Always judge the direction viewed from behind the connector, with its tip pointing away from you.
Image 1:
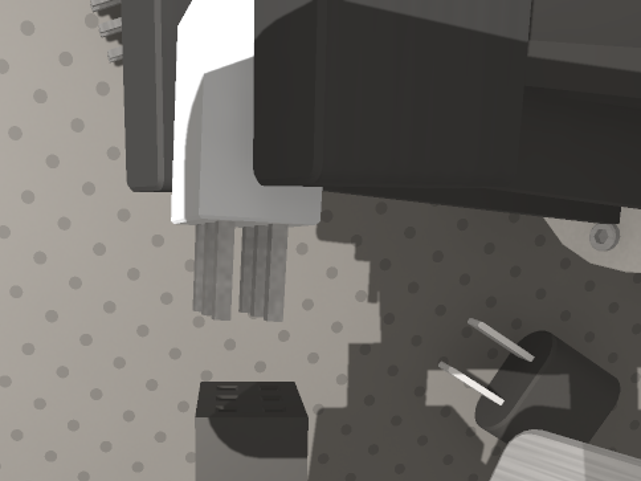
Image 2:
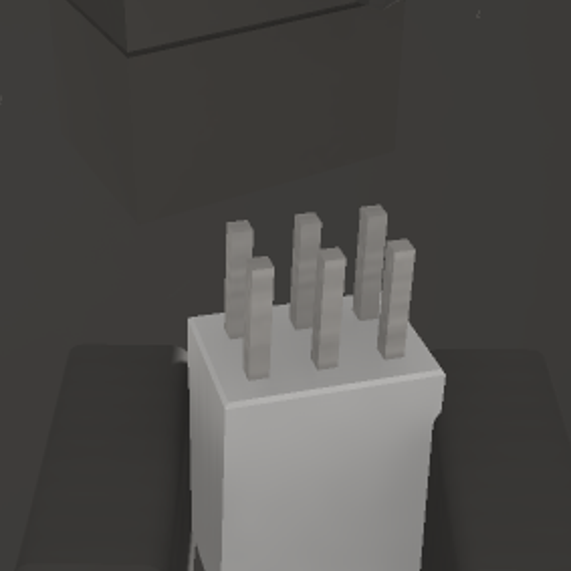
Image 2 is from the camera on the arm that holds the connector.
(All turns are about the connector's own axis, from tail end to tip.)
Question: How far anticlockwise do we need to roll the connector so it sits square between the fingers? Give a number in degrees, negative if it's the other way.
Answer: 17
